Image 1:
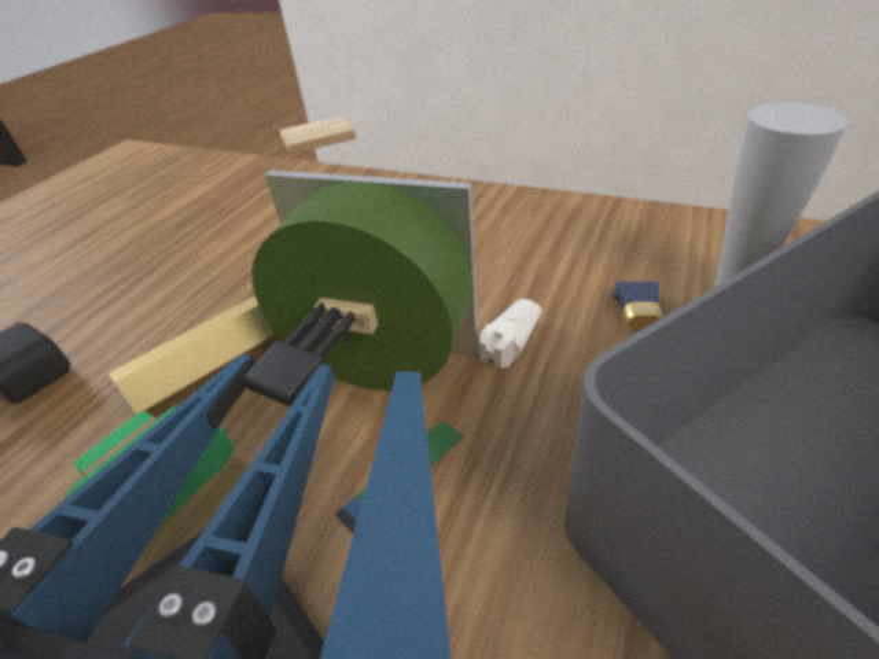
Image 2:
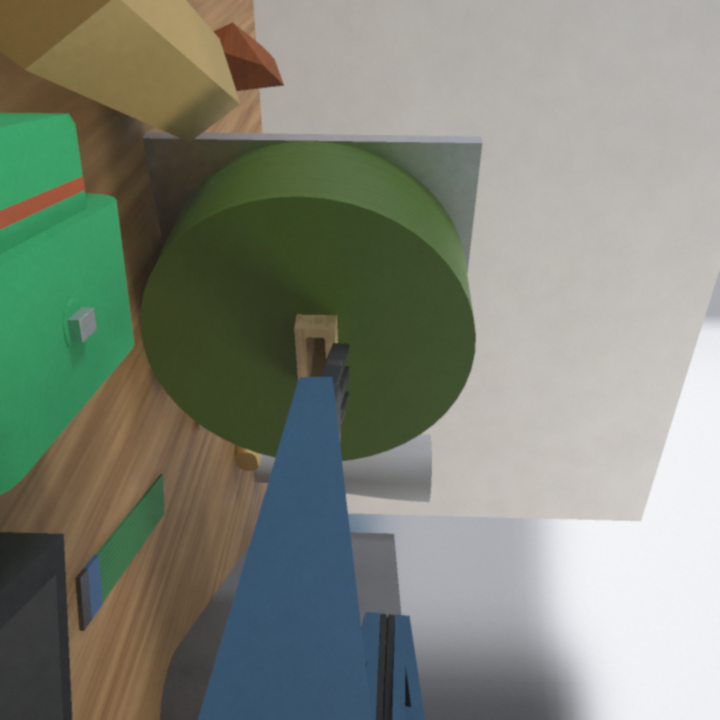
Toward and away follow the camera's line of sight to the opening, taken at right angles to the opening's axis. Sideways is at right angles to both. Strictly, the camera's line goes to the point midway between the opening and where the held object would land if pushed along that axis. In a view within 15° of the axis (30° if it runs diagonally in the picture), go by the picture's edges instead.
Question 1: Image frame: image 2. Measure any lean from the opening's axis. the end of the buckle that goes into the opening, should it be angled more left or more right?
left

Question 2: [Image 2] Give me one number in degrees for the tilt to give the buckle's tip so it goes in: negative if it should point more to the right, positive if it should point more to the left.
+7°

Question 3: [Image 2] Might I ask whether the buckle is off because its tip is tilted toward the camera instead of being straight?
No

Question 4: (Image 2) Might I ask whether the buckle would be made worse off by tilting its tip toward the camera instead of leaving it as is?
No

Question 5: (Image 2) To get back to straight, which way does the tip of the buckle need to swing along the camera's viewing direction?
Toward the camera

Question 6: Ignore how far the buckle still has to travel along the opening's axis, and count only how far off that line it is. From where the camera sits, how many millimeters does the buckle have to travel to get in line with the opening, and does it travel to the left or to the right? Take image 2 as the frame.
6 mm, to the left

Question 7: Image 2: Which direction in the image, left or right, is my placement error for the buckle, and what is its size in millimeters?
Right, 6 mm
